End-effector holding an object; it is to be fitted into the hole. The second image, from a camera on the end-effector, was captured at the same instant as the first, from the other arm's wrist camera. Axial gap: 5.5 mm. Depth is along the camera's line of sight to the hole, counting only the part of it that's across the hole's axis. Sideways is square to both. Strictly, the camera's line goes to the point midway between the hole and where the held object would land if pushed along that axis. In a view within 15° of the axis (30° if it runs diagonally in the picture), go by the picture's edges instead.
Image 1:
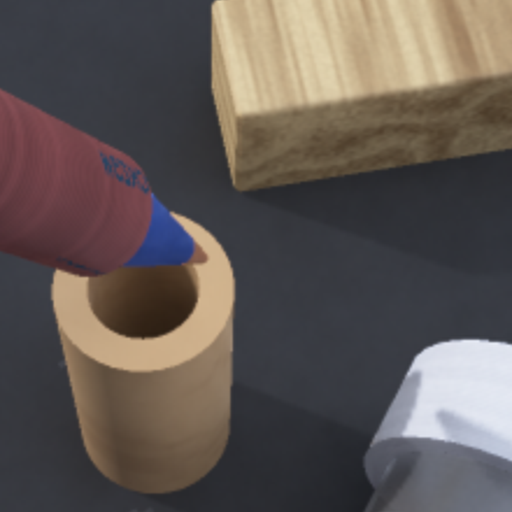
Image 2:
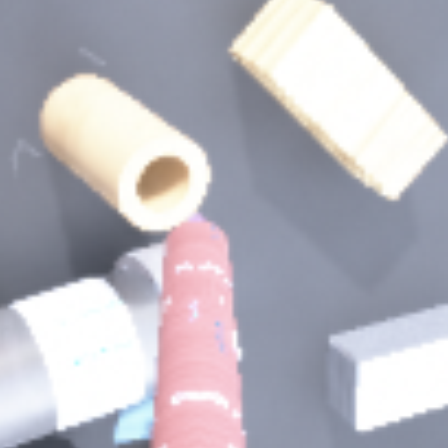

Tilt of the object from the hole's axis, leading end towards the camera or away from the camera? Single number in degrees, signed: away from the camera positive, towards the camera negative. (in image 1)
17
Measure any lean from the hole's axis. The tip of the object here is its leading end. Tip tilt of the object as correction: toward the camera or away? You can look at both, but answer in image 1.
As correction, the tip should be tilted 17° toward the camera.
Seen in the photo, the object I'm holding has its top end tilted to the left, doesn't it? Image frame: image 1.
Yes
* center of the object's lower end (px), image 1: (203, 258)
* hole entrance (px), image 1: (143, 288)
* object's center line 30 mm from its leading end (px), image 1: (41, 190)
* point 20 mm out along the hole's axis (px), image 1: (133, 177)
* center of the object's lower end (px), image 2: (195, 215)
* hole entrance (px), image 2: (164, 183)
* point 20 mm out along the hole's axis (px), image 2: (218, 226)
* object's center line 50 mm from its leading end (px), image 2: (196, 305)
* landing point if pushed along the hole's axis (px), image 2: (181, 204)
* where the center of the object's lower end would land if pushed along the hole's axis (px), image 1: (203, 285)
